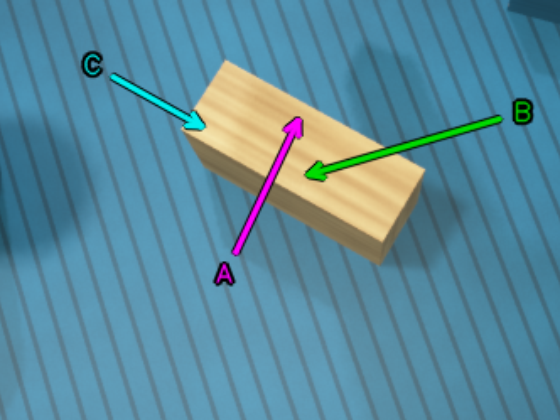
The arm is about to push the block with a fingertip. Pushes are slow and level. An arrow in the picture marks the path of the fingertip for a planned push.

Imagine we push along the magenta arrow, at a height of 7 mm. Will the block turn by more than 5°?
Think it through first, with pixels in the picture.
The push goes from (235, 252) to (298, 120).
In the picture, it goes mostly up.
The center of mass is at (306, 168). Projected to the push's height, it's at (308, 178).
The push's line passes left of the center of mass.
Pushing up, left of the center of mass, turns it clockwise.
Answer: Yes
